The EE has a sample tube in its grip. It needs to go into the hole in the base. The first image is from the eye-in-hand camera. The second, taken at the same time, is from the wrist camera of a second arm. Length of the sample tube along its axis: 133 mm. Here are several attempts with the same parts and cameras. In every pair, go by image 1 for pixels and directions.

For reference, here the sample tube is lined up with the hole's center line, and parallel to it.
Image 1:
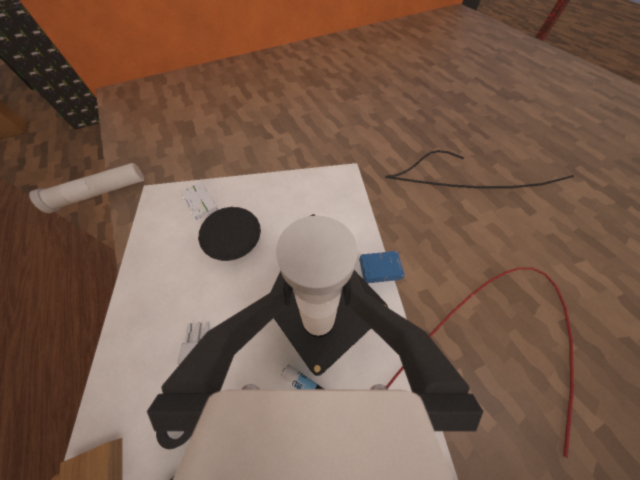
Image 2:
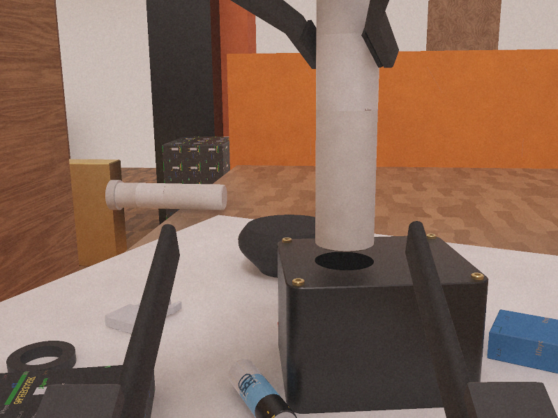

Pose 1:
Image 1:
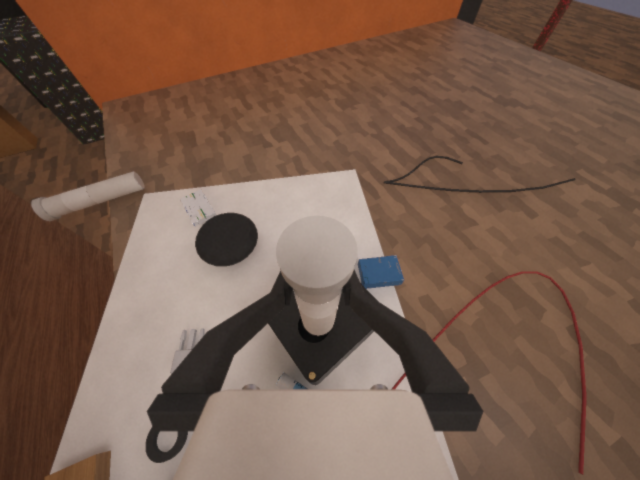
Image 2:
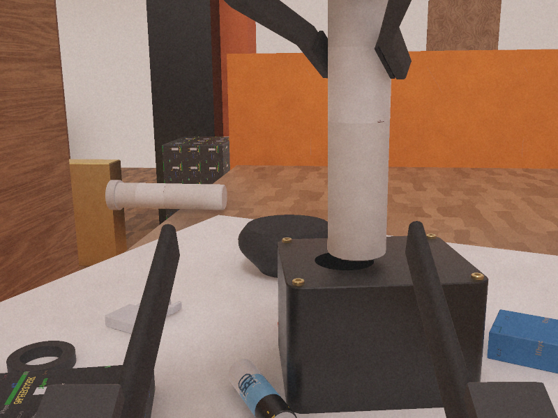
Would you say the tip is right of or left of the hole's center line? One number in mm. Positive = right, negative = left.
4.1
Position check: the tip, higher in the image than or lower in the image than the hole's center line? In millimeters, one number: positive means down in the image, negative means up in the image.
-5.2
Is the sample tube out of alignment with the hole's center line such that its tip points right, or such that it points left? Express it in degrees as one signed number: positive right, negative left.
-1
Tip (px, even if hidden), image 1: (318, 318)
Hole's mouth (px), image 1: (314, 325)
